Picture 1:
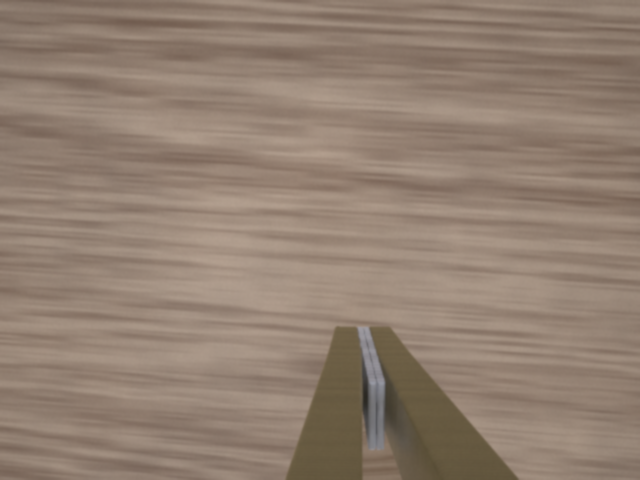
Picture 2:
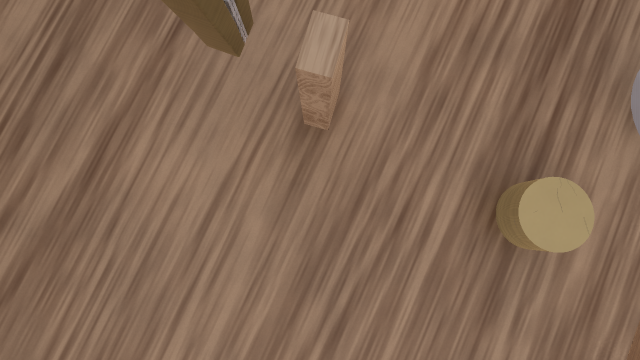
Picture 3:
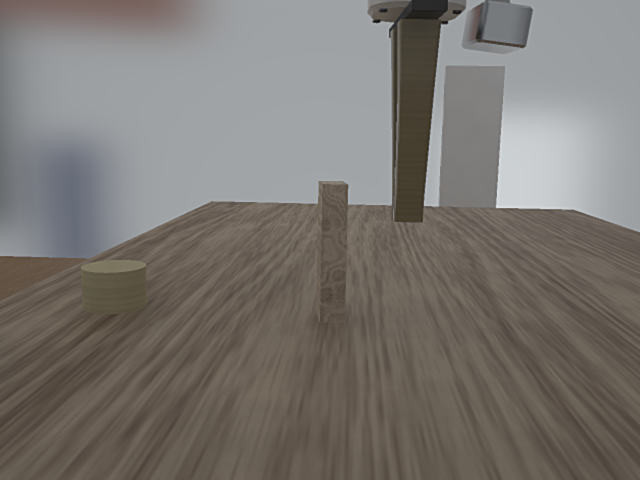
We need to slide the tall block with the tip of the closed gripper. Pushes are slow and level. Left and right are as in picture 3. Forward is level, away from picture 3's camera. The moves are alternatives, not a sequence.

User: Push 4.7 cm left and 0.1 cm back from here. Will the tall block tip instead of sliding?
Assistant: Yes

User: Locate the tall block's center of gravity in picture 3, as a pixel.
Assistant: (331, 250)

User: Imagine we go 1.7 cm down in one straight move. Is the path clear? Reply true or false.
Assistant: true

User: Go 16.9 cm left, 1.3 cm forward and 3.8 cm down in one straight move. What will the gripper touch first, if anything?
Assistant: The tall block

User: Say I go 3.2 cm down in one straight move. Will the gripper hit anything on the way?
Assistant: No

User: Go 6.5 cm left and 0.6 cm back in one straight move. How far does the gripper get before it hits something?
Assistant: About 3.0 cm
